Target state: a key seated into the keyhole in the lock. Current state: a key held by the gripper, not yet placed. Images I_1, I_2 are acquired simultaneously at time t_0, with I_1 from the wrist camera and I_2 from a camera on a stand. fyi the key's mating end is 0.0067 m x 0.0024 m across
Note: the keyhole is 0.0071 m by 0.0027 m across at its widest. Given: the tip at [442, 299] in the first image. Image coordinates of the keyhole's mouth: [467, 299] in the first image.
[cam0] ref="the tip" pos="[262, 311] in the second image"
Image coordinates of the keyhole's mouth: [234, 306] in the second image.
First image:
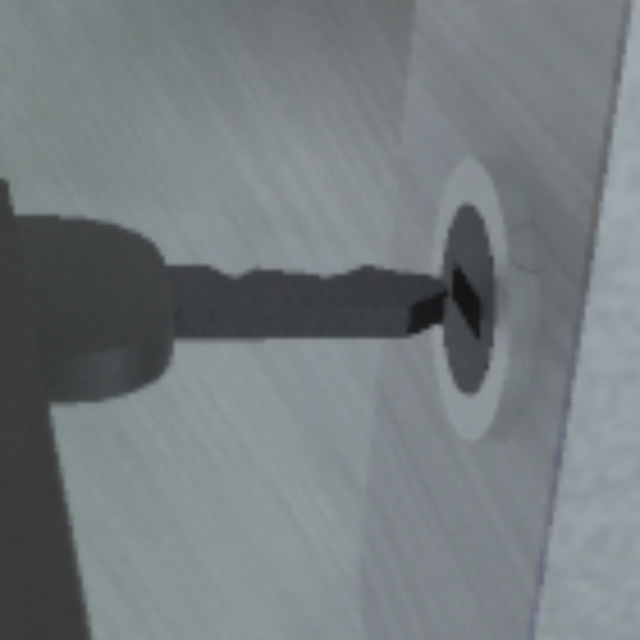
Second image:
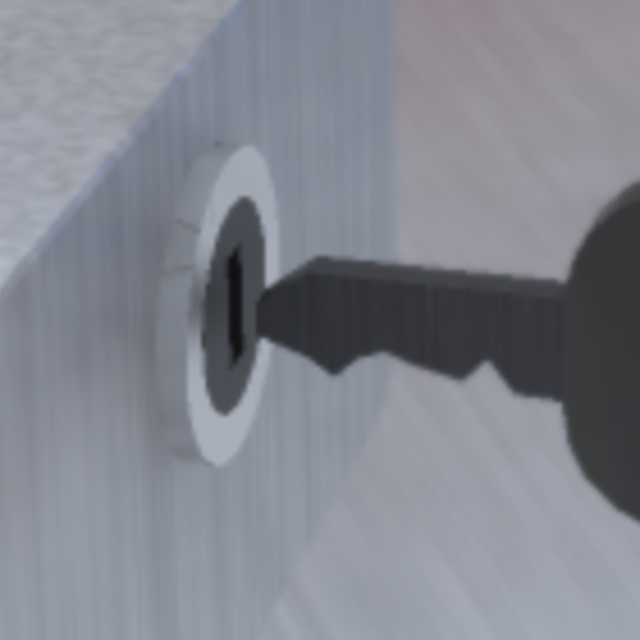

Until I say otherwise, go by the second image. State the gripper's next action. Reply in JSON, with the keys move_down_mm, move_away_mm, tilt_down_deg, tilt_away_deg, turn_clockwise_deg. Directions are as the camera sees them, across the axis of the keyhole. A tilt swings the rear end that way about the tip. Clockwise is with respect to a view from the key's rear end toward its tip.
{"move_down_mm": -0.1, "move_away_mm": -0.1, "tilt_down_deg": 0, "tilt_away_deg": 0, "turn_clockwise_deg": 0}

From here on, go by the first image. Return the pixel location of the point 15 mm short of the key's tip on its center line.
[215, 301]

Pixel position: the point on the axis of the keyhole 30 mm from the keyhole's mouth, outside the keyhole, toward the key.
[12, 304]

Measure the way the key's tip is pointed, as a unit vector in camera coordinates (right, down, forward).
[1.00, -0.01, 0.02]

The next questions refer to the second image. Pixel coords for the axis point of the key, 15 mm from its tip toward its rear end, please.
[516, 337]

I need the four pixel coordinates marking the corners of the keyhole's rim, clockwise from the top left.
[239, 240], [243, 351], [229, 371], [225, 260]

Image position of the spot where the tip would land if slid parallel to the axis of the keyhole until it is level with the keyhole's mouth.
[234, 308]

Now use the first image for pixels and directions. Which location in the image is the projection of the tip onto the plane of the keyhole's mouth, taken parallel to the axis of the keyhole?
[466, 298]

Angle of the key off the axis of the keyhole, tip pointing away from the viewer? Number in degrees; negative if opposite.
0.3
